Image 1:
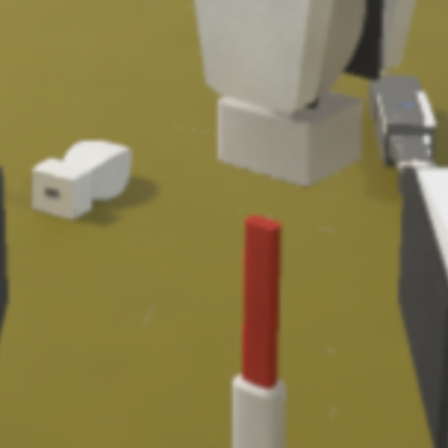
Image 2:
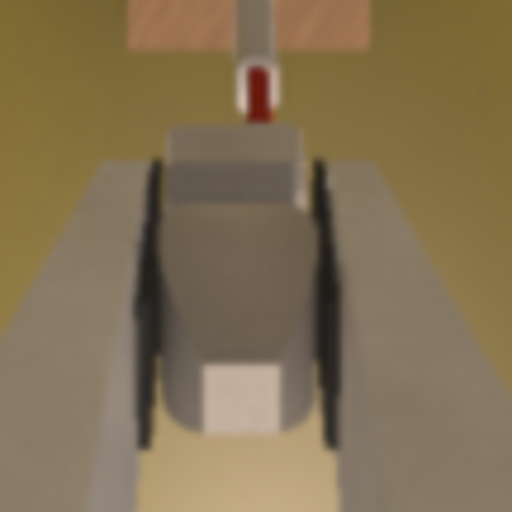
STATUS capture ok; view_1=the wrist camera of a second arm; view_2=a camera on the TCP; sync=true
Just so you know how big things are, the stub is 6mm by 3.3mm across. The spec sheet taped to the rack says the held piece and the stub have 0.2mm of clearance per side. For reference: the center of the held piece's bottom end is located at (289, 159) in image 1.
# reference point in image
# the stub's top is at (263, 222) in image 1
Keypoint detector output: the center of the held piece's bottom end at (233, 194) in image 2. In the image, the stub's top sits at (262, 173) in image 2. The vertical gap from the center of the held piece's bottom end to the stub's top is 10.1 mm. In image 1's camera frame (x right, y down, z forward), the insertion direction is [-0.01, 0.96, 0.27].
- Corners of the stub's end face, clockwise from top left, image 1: (241, 220), (254, 213), (284, 223), (272, 230)
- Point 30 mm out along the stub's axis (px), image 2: (268, 298)
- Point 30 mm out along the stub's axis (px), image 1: (267, 41)
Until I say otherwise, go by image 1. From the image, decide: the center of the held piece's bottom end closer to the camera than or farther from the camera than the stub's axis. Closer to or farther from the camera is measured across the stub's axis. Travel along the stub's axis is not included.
Farther
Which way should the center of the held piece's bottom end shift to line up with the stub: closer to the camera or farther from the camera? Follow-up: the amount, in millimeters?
Closer, 1.6 mm
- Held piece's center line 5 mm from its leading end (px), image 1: (289, 130)
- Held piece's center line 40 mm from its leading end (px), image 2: (241, 391)
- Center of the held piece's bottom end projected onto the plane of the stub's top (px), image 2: (233, 157)
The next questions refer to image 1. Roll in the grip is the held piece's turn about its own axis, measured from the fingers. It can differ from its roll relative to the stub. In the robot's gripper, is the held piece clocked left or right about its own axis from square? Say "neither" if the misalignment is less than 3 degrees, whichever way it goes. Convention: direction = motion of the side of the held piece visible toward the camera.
neither
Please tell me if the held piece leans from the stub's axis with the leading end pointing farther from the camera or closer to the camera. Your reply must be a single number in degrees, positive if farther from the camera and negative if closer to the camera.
0
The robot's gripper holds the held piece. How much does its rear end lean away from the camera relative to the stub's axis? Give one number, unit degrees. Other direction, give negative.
0
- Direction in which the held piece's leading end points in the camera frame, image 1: [0.00, 0.96, 0.28]
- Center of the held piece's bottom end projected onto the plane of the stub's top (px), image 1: (287, 218)
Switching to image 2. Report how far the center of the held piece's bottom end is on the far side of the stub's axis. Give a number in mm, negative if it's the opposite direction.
-2.3
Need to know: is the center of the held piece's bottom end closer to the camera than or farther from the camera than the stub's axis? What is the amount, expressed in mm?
Closer, 2.3 mm
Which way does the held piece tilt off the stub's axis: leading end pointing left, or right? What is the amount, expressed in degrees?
Left, 1 degree
